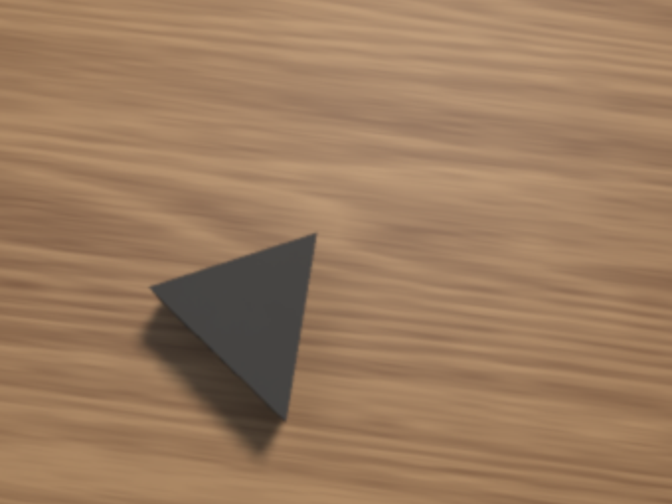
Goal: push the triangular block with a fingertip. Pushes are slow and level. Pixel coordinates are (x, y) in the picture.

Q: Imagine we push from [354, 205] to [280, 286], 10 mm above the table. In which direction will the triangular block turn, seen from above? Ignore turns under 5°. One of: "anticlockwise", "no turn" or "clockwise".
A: no turn
